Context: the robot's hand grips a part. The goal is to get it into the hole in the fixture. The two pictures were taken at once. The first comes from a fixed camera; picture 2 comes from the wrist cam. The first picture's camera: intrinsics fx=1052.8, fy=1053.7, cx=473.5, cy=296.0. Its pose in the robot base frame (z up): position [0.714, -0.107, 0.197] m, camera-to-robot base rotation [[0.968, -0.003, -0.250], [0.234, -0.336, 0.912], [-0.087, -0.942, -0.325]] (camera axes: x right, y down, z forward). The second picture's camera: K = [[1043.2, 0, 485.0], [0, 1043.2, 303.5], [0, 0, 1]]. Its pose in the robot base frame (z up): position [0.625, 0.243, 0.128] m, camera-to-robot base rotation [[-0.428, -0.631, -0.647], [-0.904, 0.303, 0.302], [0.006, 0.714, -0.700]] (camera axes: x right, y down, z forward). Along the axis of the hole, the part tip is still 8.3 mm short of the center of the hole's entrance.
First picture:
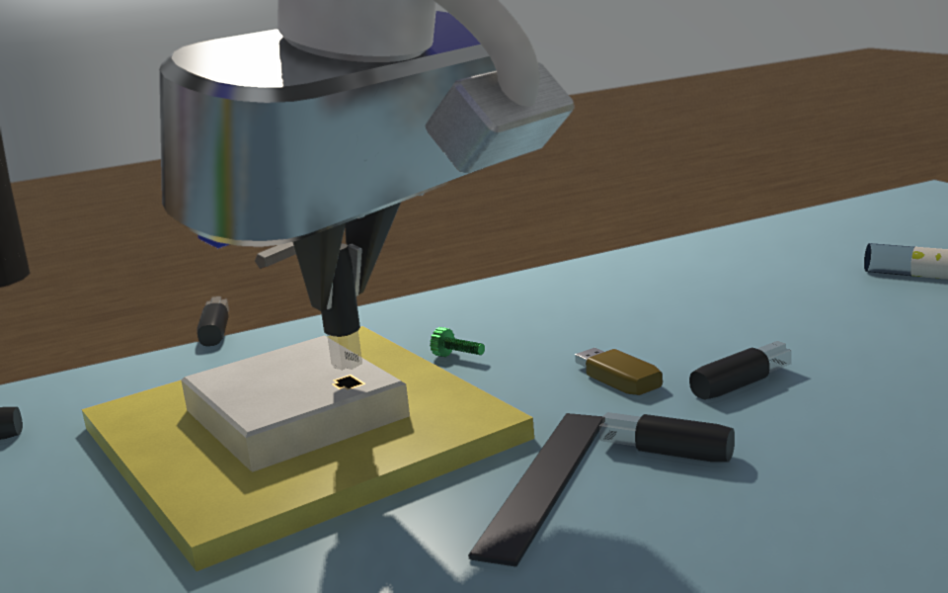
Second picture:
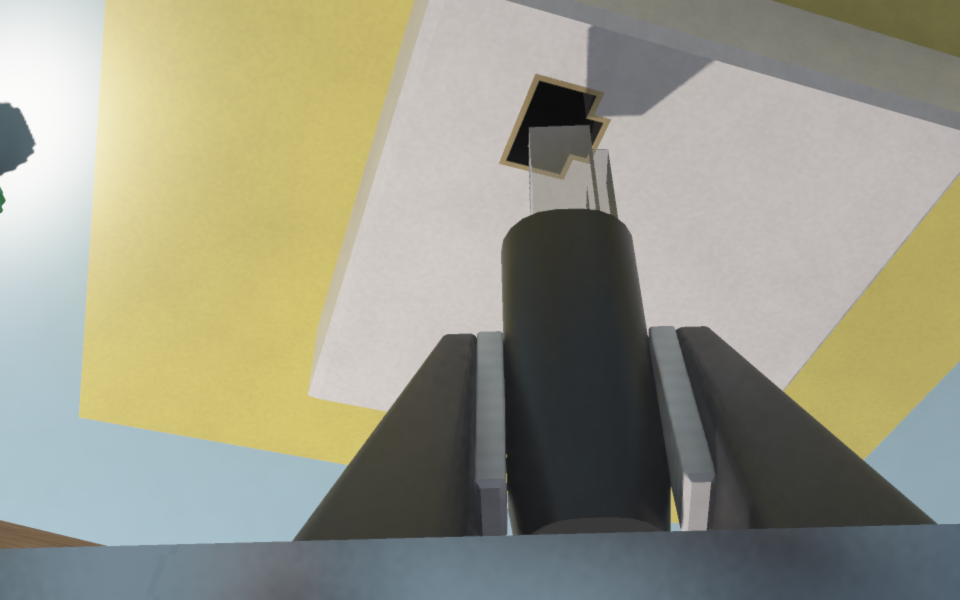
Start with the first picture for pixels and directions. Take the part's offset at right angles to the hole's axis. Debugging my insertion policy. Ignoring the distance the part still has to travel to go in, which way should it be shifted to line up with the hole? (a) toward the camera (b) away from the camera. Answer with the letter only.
b
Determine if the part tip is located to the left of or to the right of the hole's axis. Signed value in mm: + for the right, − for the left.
0.1
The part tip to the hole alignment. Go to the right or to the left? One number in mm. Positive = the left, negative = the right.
0.1
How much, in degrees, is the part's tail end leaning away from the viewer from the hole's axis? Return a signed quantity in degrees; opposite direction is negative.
0
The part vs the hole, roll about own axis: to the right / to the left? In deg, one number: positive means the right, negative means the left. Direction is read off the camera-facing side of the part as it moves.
20
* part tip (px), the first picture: [347, 364]
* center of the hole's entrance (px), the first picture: [349, 382]
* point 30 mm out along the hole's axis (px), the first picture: [339, 314]
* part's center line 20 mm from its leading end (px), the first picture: [340, 319]
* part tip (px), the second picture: [558, 166]
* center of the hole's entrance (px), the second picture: [550, 128]
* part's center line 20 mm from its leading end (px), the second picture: [569, 291]
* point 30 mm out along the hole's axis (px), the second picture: [564, 308]
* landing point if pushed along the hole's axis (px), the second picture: [554, 123]
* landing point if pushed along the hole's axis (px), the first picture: [349, 382]
